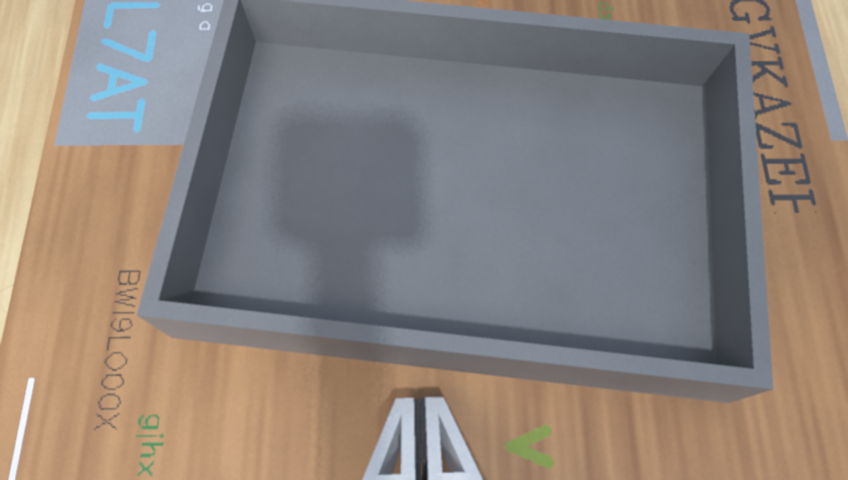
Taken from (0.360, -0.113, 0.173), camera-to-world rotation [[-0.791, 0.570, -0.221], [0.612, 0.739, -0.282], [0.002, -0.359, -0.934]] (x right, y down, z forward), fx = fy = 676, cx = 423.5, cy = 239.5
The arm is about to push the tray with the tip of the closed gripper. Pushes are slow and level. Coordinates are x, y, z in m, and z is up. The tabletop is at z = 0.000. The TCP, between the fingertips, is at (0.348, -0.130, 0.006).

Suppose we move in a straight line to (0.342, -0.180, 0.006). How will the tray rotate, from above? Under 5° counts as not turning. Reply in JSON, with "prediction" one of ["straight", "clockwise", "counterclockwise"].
{"prediction": "clockwise"}
